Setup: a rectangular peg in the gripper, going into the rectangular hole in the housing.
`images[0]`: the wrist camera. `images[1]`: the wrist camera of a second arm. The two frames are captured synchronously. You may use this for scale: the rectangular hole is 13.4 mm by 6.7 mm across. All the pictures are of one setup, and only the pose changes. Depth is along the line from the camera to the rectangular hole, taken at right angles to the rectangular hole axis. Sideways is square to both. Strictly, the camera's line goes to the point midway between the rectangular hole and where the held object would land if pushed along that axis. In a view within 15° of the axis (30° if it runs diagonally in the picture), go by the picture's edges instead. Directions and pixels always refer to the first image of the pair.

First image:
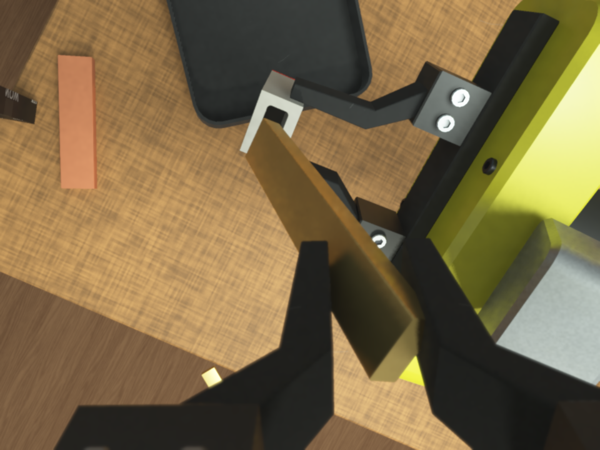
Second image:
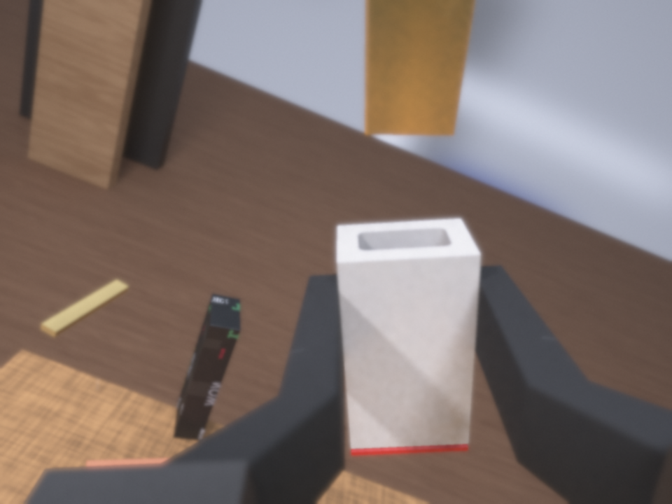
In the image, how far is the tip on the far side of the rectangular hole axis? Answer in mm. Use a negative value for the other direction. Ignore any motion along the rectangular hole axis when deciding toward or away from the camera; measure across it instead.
-1

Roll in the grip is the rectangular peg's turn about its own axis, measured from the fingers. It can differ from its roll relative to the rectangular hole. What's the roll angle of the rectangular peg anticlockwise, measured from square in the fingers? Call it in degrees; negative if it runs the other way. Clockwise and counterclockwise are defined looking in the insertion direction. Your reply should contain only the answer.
-31

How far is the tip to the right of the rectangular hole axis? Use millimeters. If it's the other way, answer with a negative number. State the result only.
-1
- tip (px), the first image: (262, 141)
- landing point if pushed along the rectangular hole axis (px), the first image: (267, 124)

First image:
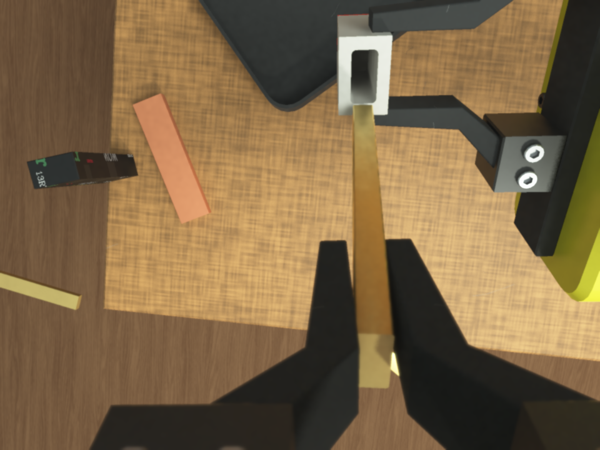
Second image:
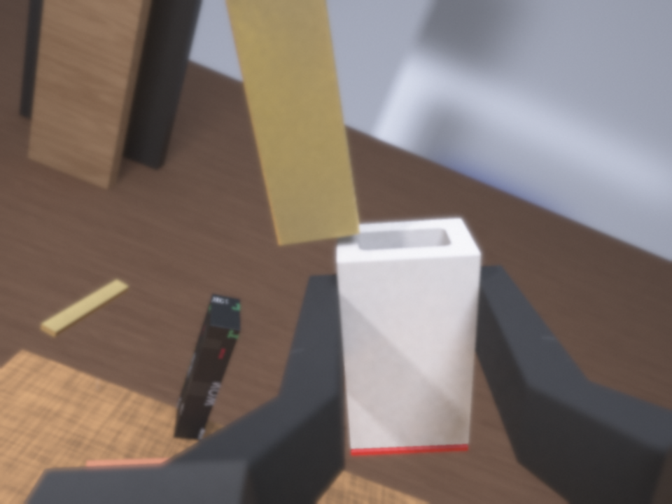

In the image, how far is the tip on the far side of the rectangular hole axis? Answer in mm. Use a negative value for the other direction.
12

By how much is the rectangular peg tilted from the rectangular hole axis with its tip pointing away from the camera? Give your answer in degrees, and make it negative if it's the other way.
-5

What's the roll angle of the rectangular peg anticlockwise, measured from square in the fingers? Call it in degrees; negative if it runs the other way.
0

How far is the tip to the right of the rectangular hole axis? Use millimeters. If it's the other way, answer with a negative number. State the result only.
-3
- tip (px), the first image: (362, 126)
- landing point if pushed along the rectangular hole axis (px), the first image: (361, 123)

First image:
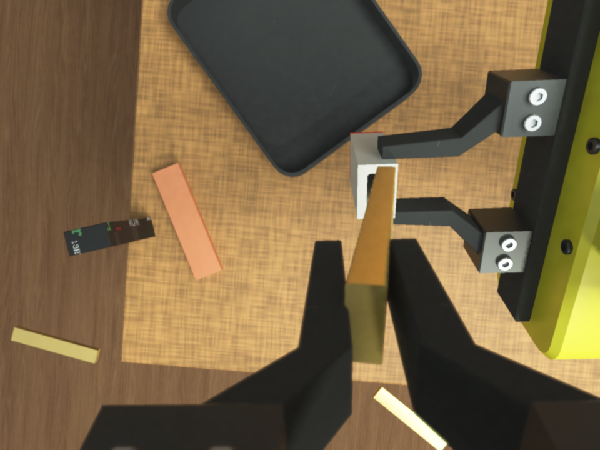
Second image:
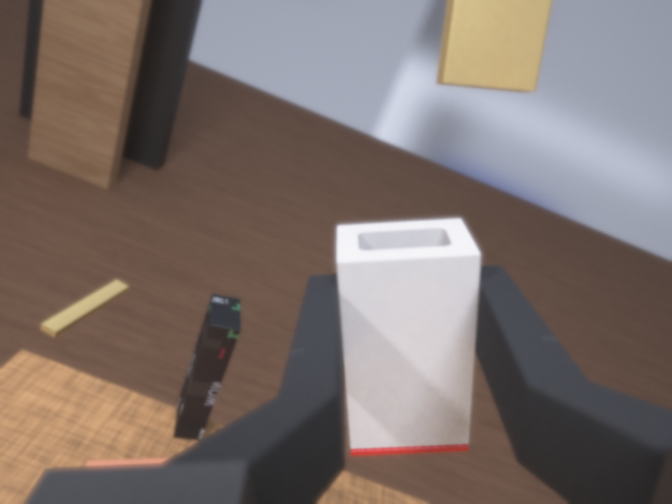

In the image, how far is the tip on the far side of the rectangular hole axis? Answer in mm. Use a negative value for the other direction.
-10

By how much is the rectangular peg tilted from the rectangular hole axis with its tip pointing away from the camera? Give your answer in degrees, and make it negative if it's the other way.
12

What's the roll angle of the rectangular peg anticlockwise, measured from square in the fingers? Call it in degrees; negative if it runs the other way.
-1
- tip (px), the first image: (385, 187)
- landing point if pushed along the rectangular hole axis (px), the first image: (376, 161)
